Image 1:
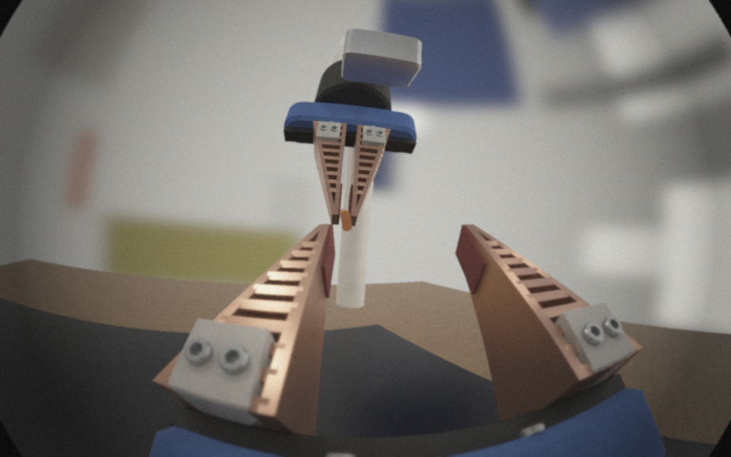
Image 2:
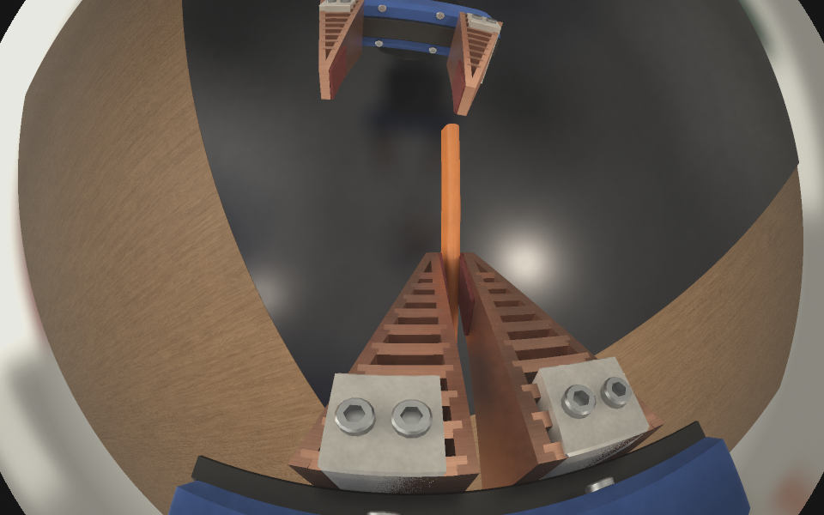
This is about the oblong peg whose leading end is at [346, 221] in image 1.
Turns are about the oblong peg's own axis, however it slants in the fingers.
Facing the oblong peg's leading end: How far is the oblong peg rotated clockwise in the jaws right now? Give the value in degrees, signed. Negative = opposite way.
-14

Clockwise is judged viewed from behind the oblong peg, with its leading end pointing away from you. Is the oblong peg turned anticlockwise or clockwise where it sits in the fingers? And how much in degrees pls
Clockwise, 14 degrees

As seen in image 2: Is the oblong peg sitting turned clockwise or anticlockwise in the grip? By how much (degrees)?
Clockwise, 14 degrees

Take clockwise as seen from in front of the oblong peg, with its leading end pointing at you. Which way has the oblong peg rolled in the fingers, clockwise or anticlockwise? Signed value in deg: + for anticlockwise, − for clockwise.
14
